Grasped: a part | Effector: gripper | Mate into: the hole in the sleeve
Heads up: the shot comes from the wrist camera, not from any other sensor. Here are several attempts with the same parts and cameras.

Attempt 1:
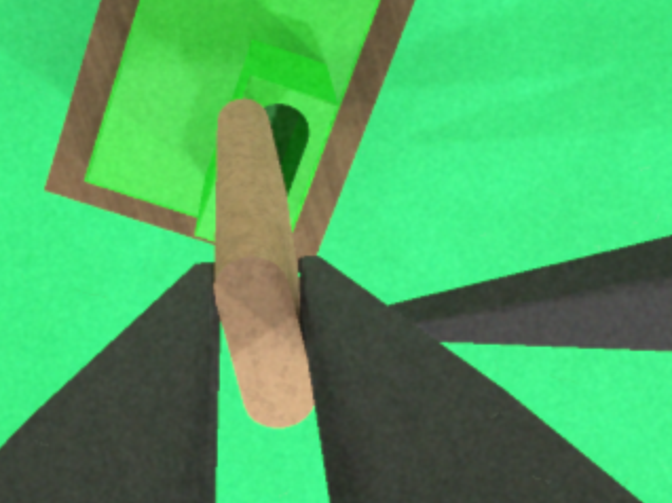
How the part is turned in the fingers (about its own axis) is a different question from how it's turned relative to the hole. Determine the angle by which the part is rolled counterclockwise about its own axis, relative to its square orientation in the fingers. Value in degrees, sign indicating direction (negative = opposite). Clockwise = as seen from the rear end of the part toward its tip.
9.6

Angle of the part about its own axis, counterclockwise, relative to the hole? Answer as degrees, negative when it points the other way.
31.7

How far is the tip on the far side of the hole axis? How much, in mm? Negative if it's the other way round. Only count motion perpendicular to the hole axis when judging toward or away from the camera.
-2.6
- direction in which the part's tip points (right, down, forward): [-0.02, -0.35, 0.94]

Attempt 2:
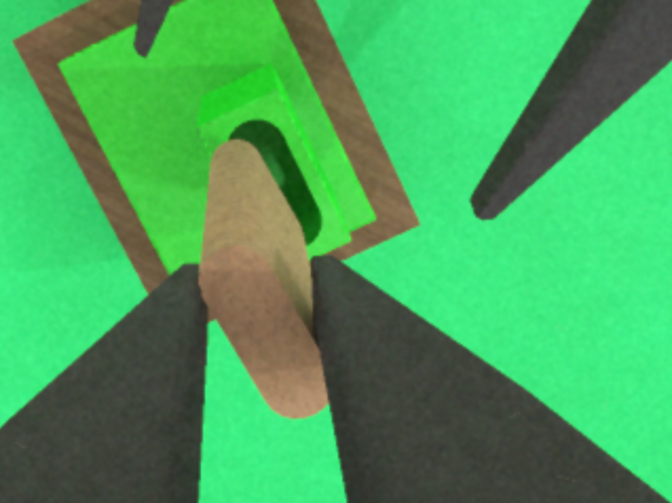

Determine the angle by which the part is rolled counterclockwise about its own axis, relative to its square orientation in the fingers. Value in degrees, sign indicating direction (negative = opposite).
25.7

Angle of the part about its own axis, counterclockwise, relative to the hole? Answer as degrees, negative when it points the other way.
3.4

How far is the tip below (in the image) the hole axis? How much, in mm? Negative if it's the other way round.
2.1
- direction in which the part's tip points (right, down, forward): [-0.01, -0.21, 0.98]

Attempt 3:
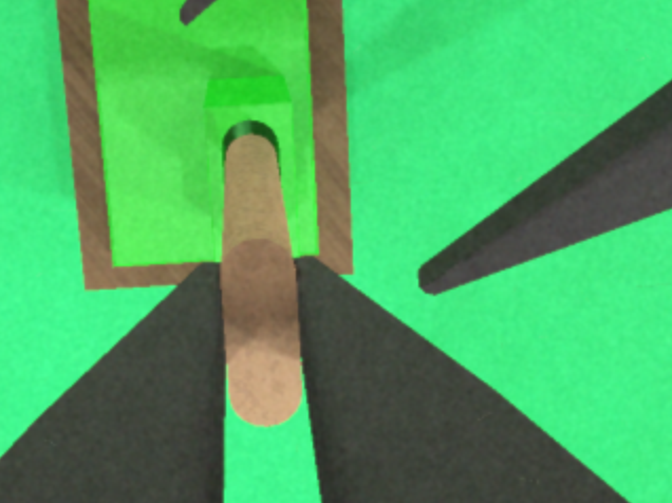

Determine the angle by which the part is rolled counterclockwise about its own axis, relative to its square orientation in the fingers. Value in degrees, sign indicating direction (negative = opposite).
0.0

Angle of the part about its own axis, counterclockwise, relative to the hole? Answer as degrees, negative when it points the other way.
0.0

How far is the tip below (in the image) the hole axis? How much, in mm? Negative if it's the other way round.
0.0
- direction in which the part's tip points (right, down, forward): [-0.01, -0.21, 0.98]

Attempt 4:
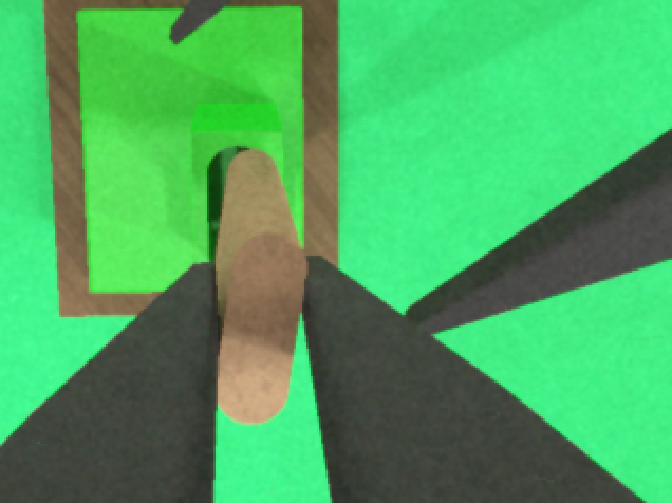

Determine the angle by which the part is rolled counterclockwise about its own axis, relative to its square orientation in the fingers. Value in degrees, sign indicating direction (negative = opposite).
-11.6

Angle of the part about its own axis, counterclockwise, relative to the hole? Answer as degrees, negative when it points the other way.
-8.9

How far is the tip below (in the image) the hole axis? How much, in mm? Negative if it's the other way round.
-0.5
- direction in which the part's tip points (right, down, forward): [-0.03, -0.16, 0.99]

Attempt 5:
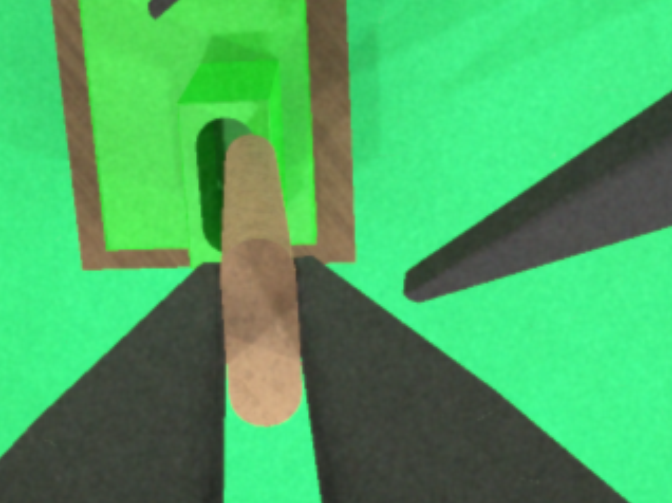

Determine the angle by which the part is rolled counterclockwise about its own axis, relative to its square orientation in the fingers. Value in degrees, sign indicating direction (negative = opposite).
0.0

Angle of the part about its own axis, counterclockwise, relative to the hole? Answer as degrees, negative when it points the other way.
0.0

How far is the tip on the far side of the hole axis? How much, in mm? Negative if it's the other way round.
1.0
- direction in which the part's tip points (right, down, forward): [-0.01, -0.21, 0.98]

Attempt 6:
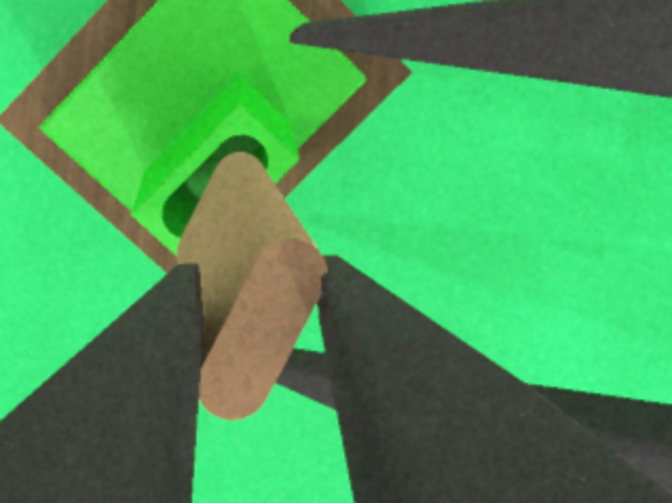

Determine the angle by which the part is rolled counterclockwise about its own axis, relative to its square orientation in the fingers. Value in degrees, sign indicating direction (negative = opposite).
-30.5

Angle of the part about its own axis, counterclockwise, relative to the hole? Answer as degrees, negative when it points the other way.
17.1

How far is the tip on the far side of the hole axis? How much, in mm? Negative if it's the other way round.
-1.6
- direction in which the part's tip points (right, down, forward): [-0.11, -0.17, 0.98]

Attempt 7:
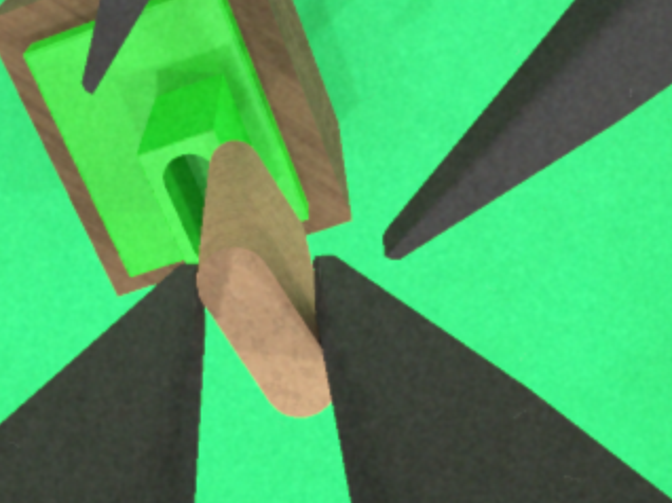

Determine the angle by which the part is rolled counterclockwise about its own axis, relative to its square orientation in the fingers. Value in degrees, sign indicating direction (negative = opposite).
28.5

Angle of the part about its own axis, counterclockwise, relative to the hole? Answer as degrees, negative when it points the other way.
11.2

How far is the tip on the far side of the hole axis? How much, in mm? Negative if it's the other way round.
-15.1
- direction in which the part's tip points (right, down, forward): [-0.01, -0.21, 0.98]

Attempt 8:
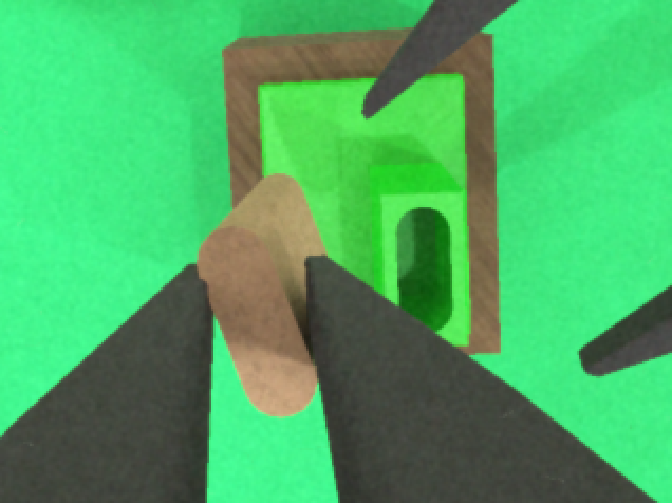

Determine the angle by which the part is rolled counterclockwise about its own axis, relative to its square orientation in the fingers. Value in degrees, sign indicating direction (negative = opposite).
17.9

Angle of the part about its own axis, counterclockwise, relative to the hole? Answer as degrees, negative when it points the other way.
18.3

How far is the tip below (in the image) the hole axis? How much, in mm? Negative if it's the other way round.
-13.5
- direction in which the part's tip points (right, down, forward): [0.12, -0.08, 0.99]
